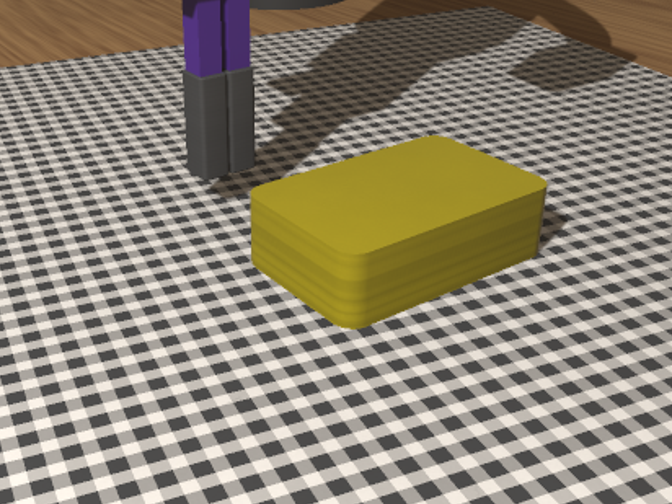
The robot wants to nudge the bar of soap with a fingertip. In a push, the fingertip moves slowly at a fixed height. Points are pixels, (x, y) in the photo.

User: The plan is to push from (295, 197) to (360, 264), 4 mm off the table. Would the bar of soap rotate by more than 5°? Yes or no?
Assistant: Yes
